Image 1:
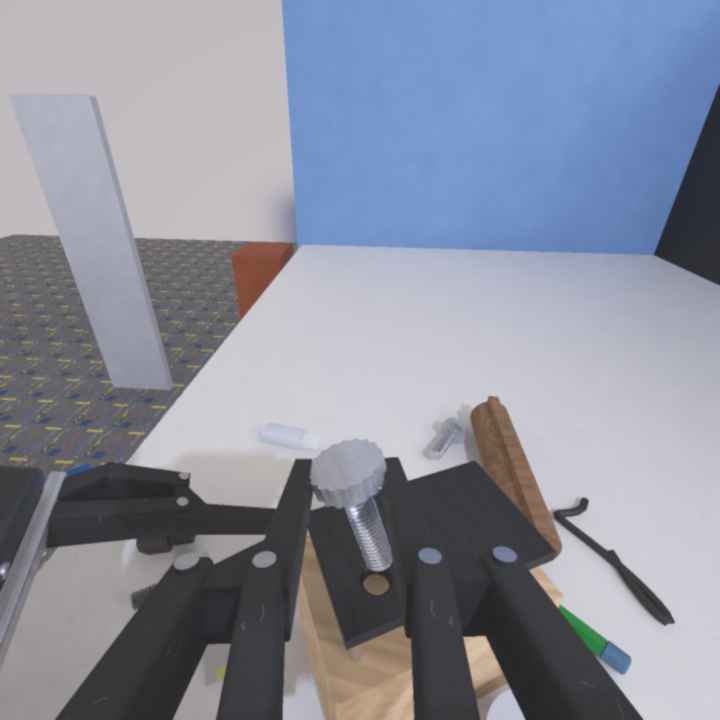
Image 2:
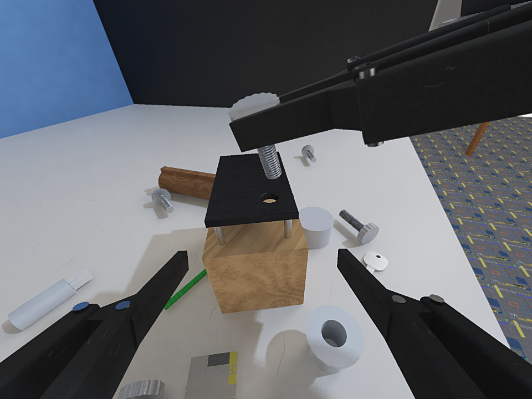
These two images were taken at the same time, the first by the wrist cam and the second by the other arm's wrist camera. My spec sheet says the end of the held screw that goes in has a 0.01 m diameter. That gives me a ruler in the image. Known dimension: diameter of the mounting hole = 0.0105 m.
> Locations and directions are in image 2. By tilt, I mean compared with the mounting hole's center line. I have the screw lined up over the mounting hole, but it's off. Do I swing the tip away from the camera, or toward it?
Toward the camera.

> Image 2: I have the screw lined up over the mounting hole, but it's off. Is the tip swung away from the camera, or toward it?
Away from the camera.

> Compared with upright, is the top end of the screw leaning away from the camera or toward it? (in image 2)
toward

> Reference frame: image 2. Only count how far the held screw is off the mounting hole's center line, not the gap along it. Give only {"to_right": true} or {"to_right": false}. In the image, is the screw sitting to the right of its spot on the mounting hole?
{"to_right": true}

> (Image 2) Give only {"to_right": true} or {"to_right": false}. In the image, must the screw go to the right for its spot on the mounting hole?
{"to_right": false}

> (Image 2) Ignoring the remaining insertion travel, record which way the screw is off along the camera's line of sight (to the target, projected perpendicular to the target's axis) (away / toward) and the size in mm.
Toward, 1 mm

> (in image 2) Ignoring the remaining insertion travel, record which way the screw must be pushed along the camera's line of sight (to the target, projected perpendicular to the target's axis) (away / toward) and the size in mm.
Away, 1 mm

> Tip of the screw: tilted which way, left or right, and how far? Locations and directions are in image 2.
11° to the right

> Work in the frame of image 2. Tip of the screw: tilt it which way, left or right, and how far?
11° to the left

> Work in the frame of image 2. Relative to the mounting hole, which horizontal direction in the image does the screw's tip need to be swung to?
Left
